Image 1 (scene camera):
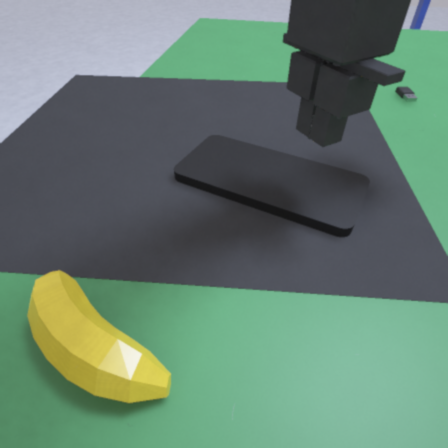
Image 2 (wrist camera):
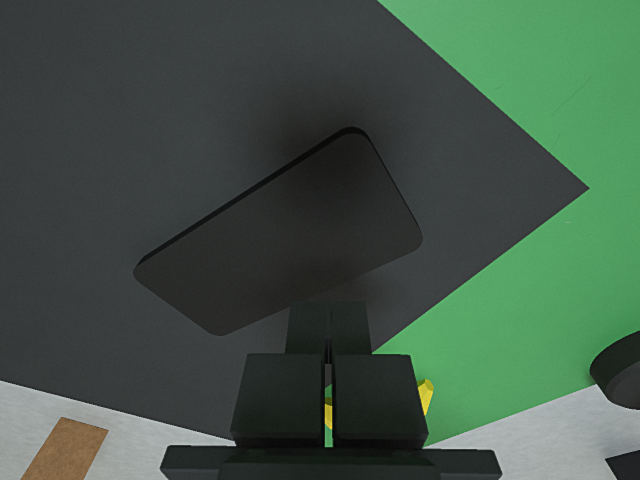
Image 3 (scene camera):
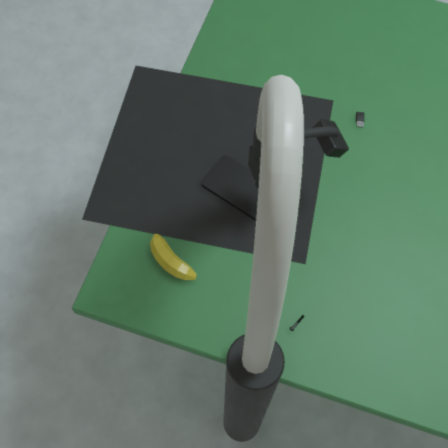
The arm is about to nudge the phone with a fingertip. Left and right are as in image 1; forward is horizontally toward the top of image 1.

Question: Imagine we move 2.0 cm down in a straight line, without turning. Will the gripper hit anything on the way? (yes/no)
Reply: no
